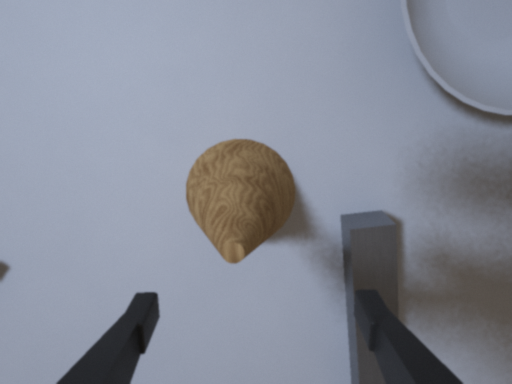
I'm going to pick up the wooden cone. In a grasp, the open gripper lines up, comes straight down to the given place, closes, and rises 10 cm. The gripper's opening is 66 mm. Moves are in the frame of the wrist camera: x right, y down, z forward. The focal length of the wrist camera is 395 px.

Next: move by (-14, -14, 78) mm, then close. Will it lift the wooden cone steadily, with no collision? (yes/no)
yes

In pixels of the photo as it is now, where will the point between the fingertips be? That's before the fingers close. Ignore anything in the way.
(229, 236)

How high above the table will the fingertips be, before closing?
87 mm

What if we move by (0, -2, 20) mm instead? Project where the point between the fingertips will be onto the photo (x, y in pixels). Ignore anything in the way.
(256, 283)

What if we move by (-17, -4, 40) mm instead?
(217, 270)
